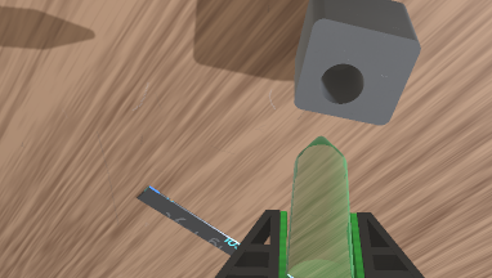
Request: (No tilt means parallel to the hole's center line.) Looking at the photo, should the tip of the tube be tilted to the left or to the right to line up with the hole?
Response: To the left.
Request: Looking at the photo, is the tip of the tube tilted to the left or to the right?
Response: To the right.
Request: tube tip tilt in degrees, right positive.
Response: 2
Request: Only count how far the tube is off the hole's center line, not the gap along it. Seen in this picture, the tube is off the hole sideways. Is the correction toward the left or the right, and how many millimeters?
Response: Toward the right, 10.1 mm
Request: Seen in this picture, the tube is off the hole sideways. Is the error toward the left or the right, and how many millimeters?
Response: Toward the left, 10.1 mm
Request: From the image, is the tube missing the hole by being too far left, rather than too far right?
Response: Yes
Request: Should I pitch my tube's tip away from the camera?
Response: No.
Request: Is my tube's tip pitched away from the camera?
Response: Yes.
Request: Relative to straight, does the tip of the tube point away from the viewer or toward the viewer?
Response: away
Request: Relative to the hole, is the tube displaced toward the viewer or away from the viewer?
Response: Toward the viewer
